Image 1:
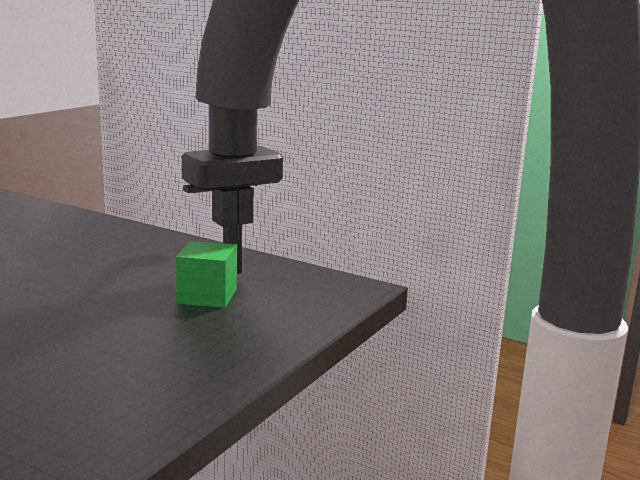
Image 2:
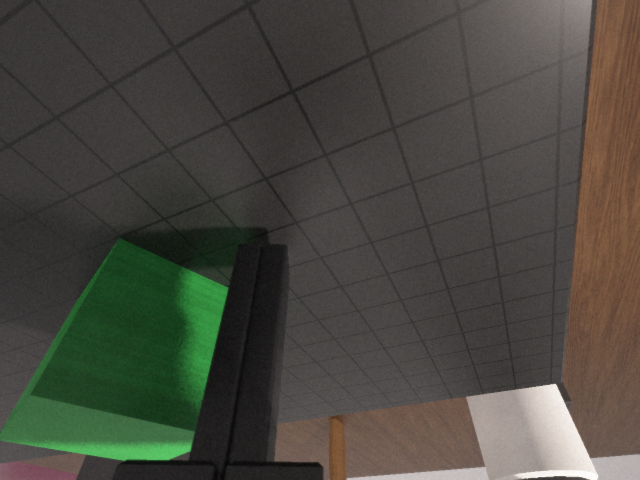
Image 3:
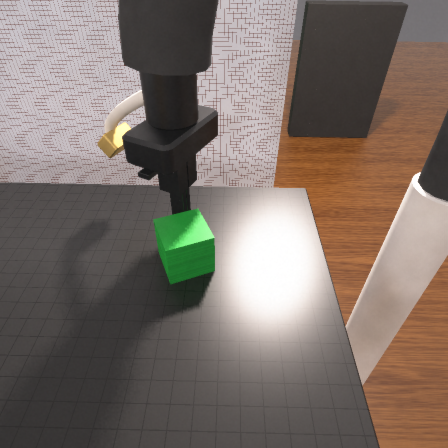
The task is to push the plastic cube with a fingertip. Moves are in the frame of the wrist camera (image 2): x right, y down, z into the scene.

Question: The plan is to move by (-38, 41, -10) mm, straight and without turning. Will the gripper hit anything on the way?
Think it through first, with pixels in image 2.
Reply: Path of the gripper's tip: (265, 262) to (131, 400)
Height above the table: 8 mm to 44 mm
After 27 mm, a finger hits the plastic cube at (164, 424).
Answer: Yes.

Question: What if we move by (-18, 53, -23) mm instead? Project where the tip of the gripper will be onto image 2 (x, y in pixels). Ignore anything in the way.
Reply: (182, 470)

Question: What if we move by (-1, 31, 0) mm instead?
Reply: (261, 359)
